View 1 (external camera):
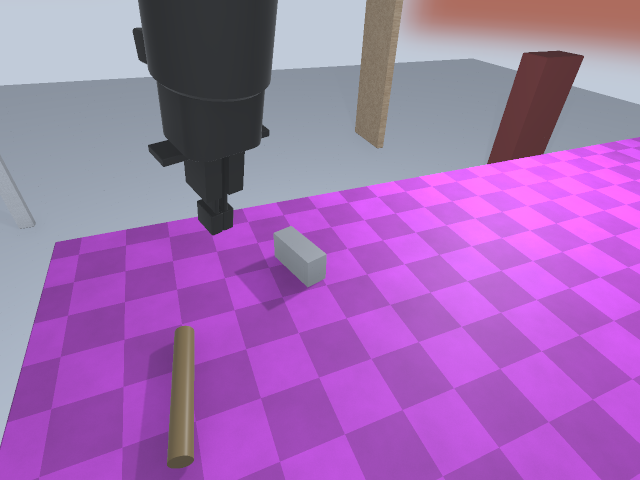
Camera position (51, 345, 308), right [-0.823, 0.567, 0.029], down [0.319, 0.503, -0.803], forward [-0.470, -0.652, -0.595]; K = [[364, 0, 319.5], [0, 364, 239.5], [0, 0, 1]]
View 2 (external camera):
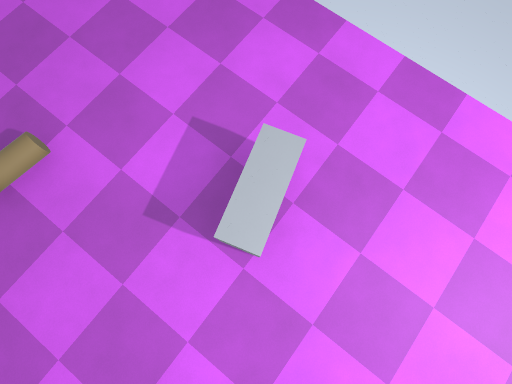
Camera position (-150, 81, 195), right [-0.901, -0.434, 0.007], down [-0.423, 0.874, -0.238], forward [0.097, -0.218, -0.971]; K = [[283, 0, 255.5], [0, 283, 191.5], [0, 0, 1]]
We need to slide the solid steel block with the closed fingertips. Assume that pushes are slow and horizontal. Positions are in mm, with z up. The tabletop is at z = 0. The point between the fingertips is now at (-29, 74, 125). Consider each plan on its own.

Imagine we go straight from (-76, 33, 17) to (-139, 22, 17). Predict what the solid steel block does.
It slides, and turns clockwise by about 30° (seen from above).

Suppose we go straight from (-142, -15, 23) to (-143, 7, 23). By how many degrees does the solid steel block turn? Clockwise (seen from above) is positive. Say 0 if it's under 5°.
0
